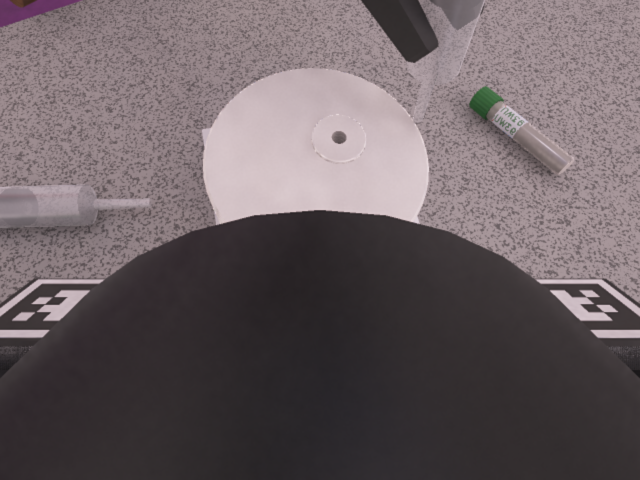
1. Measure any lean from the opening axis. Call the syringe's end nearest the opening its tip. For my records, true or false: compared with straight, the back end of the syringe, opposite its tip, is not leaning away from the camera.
False
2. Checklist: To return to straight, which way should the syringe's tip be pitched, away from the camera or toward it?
The tip should be pitched 3° away from the camera.
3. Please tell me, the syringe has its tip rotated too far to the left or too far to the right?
Too far to the right.
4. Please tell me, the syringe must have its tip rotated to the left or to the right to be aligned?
To the left.
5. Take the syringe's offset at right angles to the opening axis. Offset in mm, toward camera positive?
-16.3 mm
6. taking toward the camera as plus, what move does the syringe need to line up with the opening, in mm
+16.3 mm
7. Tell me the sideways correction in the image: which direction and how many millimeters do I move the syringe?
Left, 23.3 mm
